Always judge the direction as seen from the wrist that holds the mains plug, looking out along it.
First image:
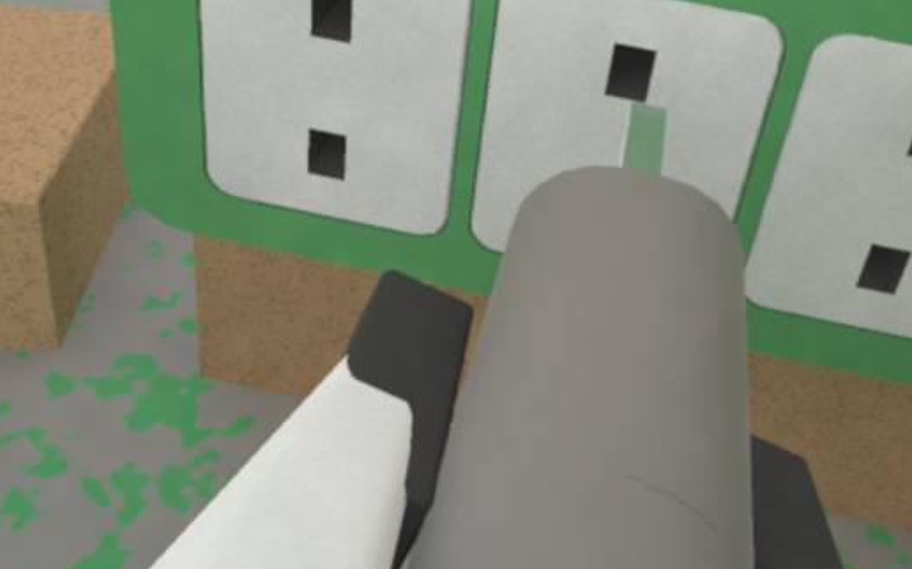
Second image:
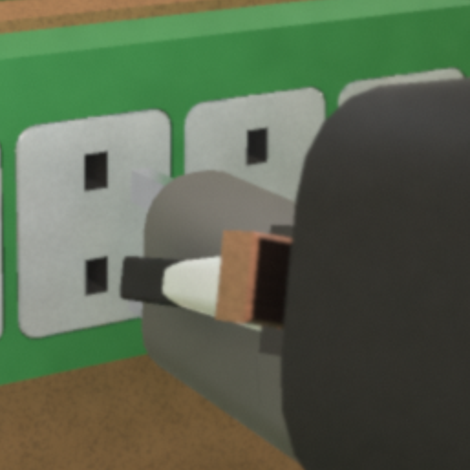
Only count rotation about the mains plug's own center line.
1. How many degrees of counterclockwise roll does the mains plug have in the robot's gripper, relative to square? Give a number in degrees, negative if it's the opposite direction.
17
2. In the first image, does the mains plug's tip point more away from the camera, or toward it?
Away
